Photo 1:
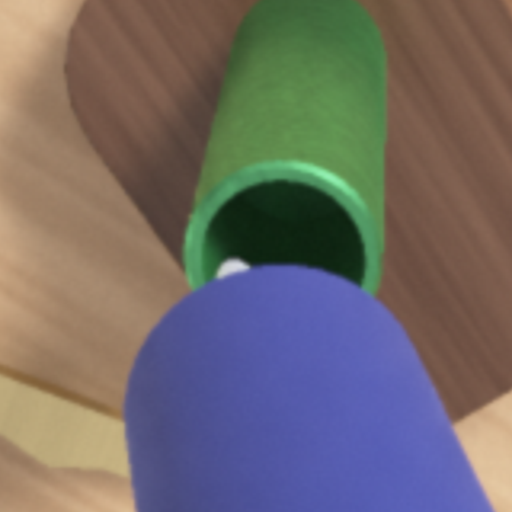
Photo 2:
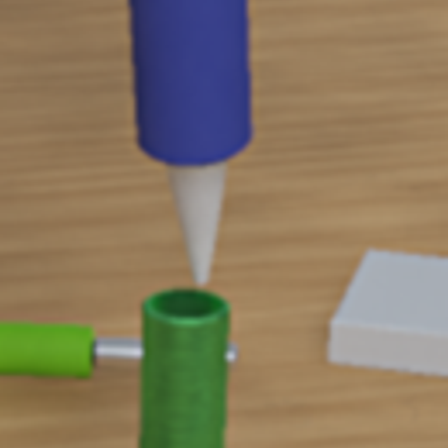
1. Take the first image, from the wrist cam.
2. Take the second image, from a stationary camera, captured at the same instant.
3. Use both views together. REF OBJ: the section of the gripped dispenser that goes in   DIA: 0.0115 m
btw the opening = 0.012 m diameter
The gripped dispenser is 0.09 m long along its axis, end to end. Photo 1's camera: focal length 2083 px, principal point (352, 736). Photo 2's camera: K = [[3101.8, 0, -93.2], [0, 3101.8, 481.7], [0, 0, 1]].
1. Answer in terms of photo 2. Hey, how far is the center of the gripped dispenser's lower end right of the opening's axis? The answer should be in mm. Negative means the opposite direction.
2

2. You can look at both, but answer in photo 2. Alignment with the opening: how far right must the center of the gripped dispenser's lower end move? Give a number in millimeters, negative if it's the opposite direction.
-2

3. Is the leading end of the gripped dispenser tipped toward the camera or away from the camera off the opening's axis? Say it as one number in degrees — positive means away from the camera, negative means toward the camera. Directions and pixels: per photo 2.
9

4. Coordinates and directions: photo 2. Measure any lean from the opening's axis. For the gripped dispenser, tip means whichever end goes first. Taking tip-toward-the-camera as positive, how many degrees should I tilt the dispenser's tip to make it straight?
9 degrees

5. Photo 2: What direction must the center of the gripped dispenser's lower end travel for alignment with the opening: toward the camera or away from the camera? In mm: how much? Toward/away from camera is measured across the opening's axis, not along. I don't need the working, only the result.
toward, 3 mm
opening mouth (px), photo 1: (283, 260)
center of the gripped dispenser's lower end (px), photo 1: (233, 276)
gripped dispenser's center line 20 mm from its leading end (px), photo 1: (264, 375)
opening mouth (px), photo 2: (186, 304)
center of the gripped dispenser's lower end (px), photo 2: (200, 279)
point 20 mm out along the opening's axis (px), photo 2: (189, 188)
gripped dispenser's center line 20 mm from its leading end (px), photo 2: (195, 172)
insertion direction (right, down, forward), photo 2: [0.01, 0.89, 0.45]
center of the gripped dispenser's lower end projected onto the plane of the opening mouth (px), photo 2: (200, 298)
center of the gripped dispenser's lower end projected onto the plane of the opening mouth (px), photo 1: (236, 259)

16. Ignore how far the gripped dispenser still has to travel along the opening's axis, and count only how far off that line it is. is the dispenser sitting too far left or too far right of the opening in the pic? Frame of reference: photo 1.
too far left
